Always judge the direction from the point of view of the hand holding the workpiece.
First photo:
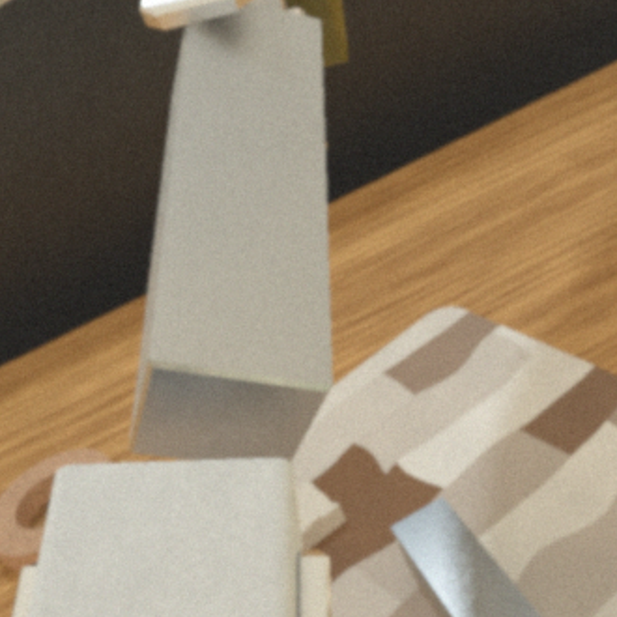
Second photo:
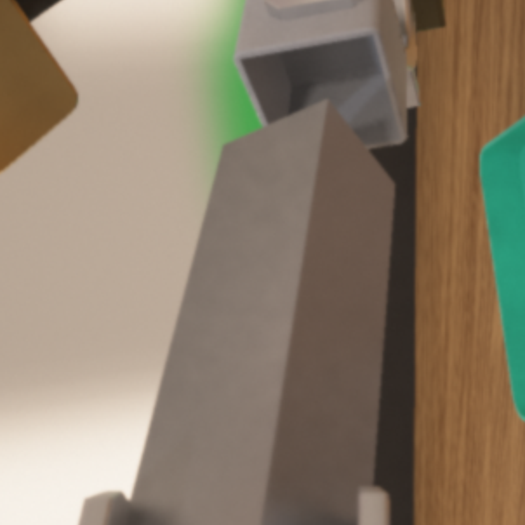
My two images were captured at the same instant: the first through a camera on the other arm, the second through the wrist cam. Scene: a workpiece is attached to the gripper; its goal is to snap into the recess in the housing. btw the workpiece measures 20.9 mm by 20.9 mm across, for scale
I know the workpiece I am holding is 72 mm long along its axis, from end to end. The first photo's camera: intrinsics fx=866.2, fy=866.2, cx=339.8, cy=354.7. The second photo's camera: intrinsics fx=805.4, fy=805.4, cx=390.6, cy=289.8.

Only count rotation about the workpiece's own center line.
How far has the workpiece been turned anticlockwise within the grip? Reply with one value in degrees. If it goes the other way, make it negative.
+30
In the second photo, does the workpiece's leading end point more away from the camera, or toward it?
away
